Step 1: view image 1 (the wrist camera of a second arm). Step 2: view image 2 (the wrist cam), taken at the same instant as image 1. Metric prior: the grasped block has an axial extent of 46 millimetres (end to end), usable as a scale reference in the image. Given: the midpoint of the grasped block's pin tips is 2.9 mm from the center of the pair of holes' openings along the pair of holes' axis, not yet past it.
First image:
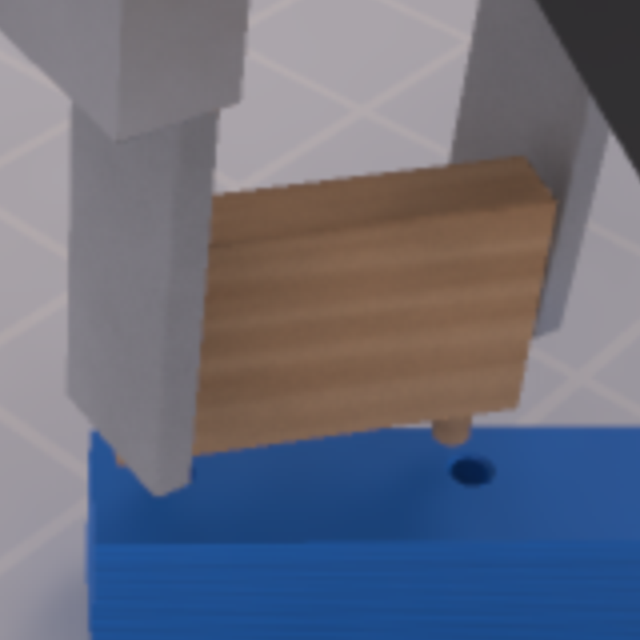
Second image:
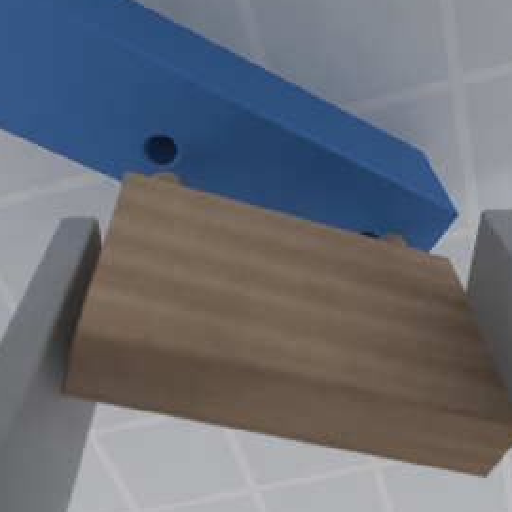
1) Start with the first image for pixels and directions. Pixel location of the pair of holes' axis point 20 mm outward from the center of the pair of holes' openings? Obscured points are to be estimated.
[336, 372]

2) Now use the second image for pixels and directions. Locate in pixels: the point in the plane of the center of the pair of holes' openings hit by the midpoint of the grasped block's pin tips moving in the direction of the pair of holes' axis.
[281, 207]

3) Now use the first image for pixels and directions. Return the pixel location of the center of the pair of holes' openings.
[321, 470]

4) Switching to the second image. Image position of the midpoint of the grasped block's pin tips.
[282, 214]

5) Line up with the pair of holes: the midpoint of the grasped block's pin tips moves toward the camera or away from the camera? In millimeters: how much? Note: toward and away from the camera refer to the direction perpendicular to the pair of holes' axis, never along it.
toward, 1.5 mm

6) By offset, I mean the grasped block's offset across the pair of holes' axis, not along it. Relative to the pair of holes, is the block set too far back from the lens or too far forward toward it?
Too far back from the lens, 1.5 mm.

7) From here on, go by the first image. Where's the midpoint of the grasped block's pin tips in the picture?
[305, 457]

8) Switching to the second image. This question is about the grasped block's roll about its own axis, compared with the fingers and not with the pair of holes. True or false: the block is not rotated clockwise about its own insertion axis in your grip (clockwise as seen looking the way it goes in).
False

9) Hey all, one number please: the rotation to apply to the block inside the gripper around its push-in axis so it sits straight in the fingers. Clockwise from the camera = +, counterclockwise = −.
-19°

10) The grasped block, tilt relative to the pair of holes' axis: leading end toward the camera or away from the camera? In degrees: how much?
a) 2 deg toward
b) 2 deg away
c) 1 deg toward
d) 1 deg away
a

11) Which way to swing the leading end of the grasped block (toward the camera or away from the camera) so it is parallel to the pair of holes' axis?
away

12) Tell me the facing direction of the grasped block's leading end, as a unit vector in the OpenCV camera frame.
[-0.04, -0.51, 0.86]

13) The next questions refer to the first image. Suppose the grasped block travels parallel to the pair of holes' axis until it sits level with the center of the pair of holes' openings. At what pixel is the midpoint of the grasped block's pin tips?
[303, 470]

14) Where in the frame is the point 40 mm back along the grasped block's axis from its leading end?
[325, 242]

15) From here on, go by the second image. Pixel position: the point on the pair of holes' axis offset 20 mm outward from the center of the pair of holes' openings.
[272, 261]

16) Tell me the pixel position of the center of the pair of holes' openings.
[268, 201]

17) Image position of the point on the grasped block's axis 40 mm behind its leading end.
[299, 374]

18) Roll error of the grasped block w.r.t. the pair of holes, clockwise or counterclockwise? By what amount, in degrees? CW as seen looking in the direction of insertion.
counterclockwise, 10 deg

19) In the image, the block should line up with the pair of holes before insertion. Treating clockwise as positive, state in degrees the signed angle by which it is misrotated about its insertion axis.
-10°

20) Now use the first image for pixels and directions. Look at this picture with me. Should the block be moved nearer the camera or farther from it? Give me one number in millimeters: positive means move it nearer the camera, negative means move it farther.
-0.6 mm

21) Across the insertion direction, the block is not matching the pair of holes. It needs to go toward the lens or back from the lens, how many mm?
Back from the lens, 0.6 mm.
